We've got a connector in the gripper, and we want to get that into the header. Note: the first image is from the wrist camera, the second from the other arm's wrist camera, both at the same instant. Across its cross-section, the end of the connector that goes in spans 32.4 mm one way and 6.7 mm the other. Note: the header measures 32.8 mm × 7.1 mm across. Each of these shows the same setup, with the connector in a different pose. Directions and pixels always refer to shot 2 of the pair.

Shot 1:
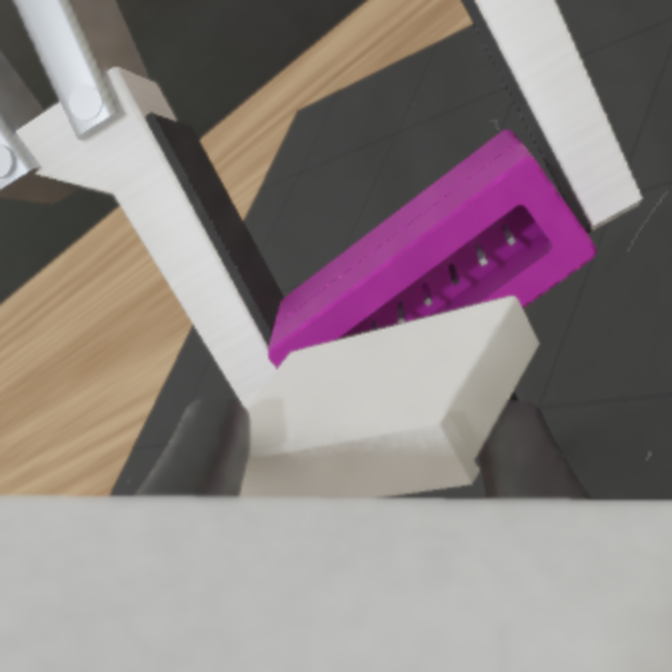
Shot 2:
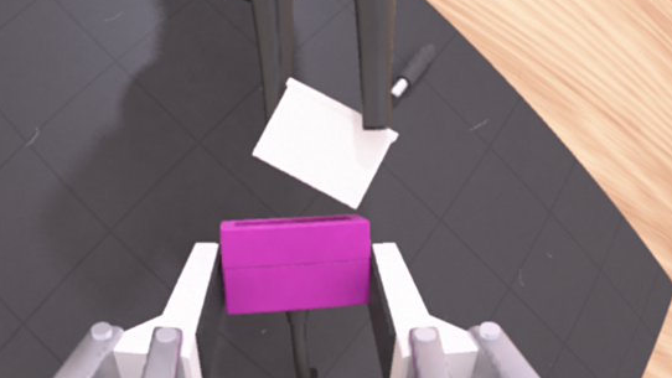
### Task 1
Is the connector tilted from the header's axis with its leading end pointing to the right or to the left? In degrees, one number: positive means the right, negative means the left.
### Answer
-30.0
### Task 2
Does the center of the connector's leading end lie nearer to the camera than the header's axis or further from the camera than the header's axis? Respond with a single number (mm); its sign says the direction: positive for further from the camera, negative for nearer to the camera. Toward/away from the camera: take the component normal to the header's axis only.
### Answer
0.2
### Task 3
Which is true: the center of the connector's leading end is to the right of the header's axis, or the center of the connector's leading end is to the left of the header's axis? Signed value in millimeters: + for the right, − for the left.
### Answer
3.5
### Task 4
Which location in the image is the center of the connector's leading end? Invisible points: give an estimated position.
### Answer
x=304, y=181
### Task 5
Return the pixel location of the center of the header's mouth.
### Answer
x=293, y=221
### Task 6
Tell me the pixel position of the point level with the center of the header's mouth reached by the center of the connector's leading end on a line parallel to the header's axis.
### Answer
x=305, y=220
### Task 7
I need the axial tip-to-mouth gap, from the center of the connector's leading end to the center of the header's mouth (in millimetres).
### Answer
11.1 mm

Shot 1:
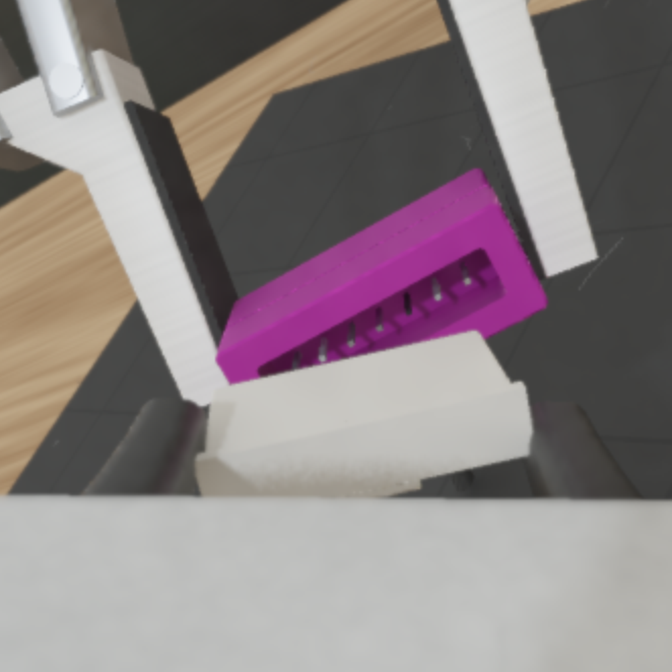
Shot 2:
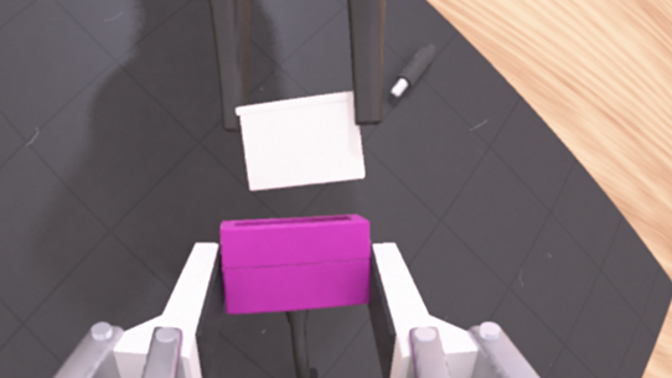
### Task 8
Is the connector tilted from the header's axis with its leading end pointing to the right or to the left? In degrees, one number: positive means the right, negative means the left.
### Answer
5.3
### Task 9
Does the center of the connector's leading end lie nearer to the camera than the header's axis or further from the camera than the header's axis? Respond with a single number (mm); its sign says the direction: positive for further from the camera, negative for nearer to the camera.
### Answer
1.6
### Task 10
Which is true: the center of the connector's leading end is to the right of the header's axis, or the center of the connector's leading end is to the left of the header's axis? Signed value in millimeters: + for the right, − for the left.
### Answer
4.5
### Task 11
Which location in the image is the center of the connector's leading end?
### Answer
x=307, y=183
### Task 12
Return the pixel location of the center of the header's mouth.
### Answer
x=293, y=221
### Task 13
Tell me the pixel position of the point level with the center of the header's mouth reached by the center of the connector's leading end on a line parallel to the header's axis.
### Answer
x=308, y=220
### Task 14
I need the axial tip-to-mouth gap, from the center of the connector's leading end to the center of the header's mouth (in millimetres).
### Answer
10.5 mm

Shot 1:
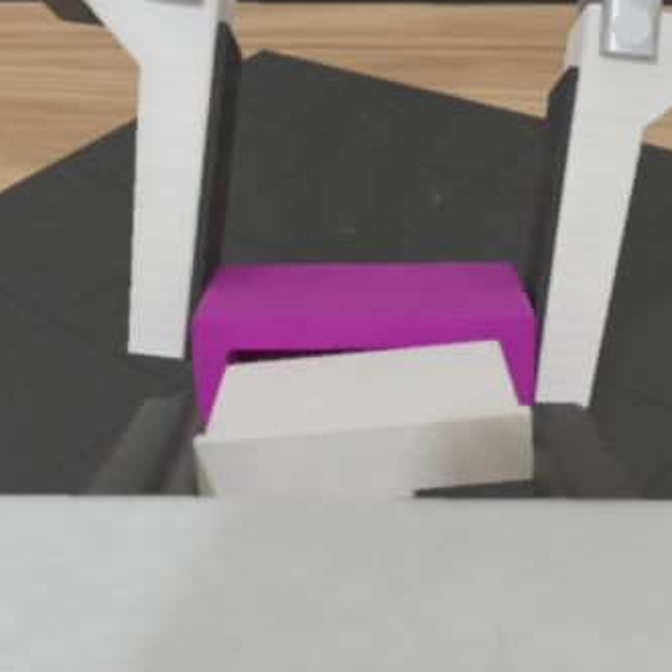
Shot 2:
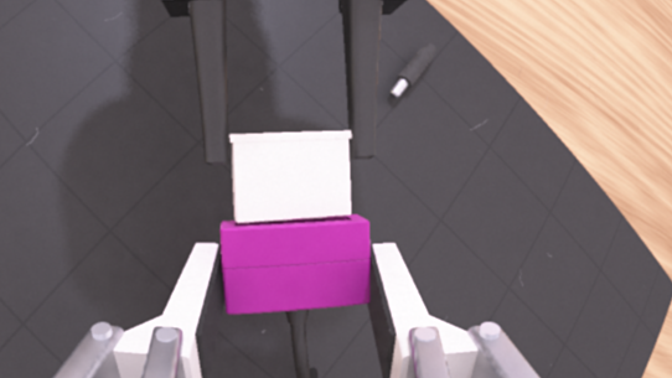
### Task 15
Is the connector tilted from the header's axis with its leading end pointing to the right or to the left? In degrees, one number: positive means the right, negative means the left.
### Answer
0.0
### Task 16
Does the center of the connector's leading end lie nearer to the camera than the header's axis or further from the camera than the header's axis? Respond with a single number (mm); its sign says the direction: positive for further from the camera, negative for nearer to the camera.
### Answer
-0.1
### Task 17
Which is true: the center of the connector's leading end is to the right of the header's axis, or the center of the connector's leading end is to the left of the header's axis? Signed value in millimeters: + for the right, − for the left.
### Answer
0.0
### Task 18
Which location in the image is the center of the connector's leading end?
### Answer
x=293, y=217
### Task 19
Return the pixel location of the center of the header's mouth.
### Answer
x=293, y=221
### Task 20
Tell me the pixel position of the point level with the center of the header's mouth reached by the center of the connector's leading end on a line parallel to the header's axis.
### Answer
x=293, y=221
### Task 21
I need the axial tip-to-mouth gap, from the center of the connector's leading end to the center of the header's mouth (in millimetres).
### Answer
1.1 mm

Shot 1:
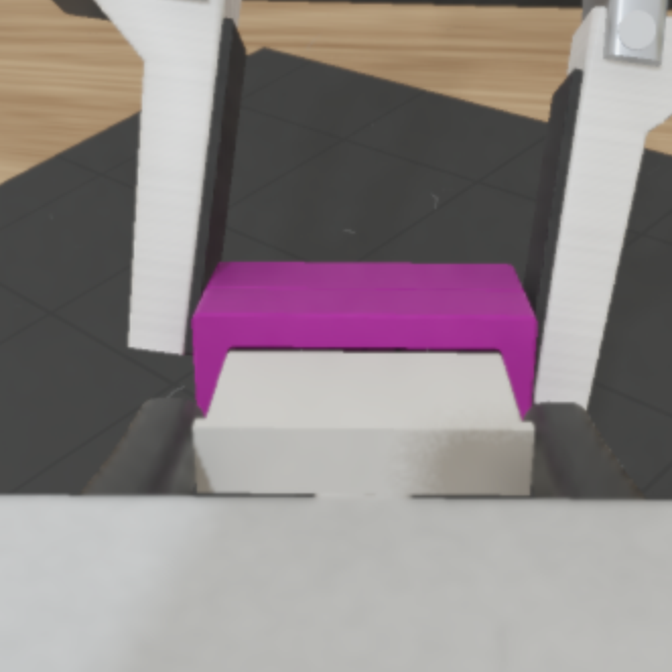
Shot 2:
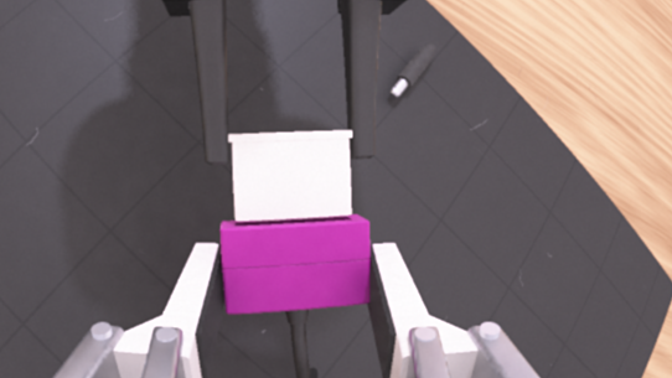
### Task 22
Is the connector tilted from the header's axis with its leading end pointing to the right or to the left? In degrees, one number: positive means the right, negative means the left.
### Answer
0.0
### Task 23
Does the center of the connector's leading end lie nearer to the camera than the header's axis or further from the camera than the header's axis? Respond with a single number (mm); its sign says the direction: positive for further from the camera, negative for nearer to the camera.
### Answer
0.0
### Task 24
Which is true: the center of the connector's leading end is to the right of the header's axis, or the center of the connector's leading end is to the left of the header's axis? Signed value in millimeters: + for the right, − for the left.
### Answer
0.0
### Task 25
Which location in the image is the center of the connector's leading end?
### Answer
x=293, y=217
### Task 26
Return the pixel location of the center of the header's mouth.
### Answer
x=293, y=221
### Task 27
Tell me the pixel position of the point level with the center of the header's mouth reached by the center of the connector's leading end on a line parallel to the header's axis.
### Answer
x=293, y=221
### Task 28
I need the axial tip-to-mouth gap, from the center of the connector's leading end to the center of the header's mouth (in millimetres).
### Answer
1.2 mm

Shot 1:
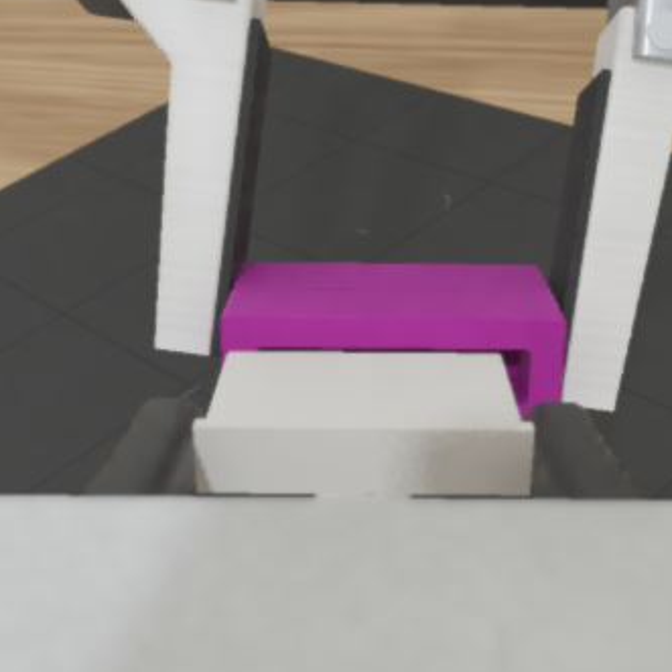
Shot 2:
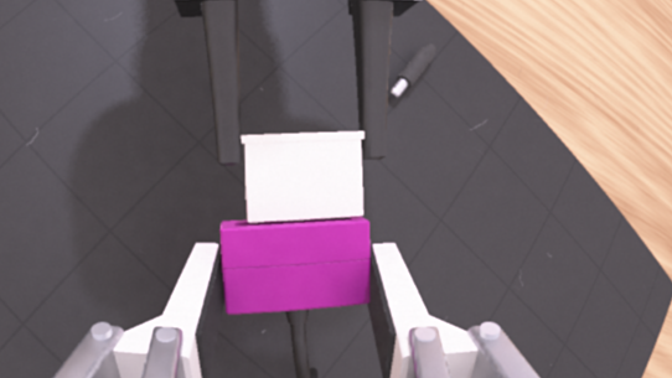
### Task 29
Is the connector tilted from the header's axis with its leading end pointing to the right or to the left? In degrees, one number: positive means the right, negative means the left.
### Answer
0.0
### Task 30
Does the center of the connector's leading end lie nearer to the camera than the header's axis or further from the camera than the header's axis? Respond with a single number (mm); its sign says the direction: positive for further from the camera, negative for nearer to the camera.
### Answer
0.5
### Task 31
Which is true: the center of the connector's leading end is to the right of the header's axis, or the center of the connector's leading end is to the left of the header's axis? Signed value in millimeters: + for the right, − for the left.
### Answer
3.4
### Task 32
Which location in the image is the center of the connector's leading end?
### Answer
x=305, y=217
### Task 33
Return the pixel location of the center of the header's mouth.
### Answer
x=293, y=221
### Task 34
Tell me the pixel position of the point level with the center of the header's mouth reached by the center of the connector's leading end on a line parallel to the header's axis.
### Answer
x=305, y=220
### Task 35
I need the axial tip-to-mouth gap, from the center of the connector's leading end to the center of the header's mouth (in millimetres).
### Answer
0.8 mm

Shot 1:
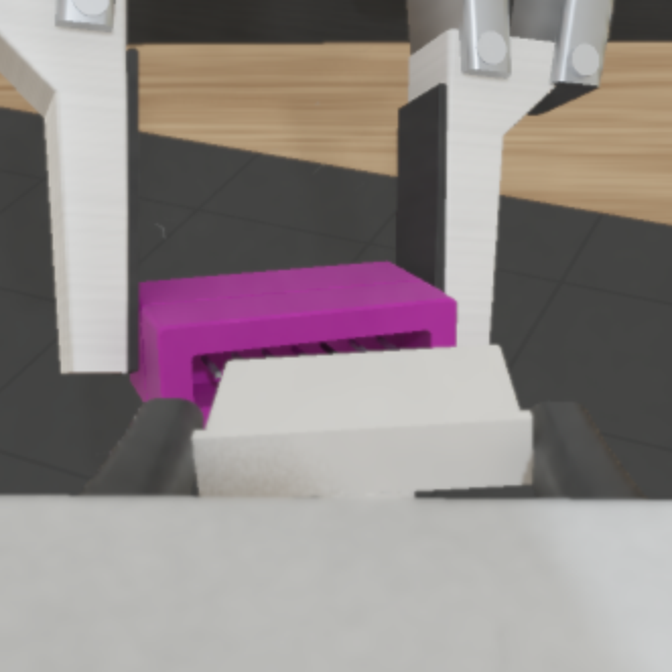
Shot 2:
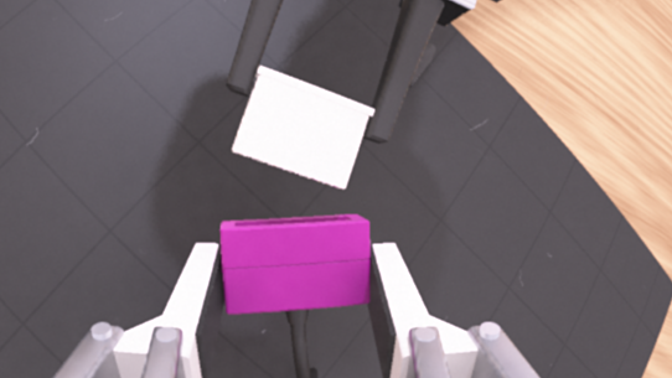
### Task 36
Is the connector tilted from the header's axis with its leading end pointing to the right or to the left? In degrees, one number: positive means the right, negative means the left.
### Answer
-20.8
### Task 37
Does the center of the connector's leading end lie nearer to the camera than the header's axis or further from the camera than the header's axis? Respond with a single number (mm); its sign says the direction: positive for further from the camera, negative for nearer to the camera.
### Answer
-3.0
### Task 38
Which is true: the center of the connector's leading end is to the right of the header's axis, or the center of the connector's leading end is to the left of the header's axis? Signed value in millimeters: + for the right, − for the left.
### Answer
-0.8
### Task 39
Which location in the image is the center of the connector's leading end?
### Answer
x=288, y=170
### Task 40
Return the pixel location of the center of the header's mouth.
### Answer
x=293, y=221
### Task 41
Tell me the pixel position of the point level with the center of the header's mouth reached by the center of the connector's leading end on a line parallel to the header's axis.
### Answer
x=290, y=223
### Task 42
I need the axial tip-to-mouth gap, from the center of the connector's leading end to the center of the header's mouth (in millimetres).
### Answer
14.6 mm
